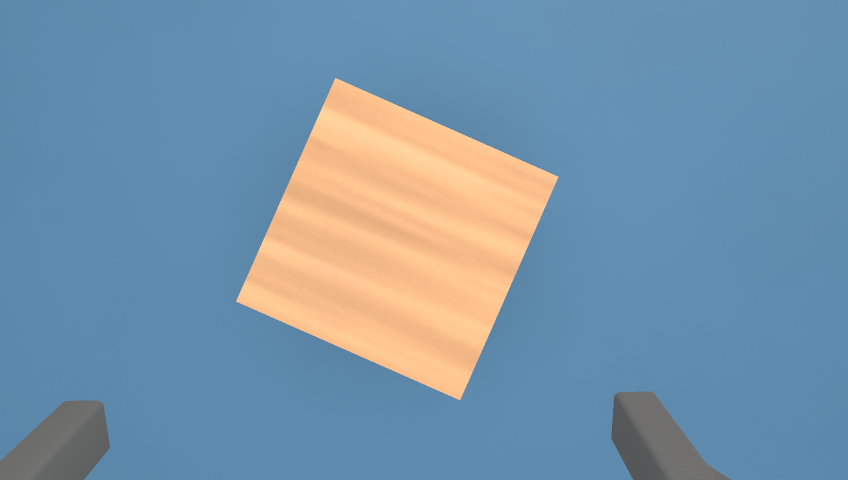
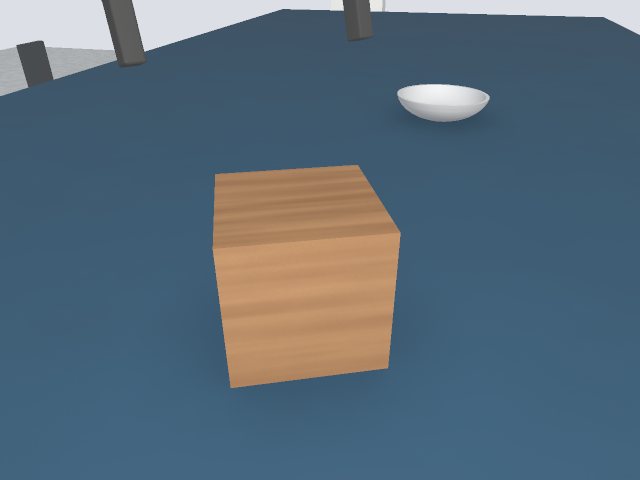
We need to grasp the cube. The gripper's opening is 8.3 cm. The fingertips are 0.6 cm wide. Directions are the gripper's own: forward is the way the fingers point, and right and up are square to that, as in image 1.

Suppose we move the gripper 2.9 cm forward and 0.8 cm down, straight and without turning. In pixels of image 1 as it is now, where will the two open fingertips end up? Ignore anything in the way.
(176, 385) and (569, 378)

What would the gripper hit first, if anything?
Nothing

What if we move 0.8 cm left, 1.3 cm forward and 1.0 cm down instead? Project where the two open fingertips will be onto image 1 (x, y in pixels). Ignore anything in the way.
(105, 437) and (548, 429)

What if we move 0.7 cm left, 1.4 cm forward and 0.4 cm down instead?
(106, 405) and (549, 398)
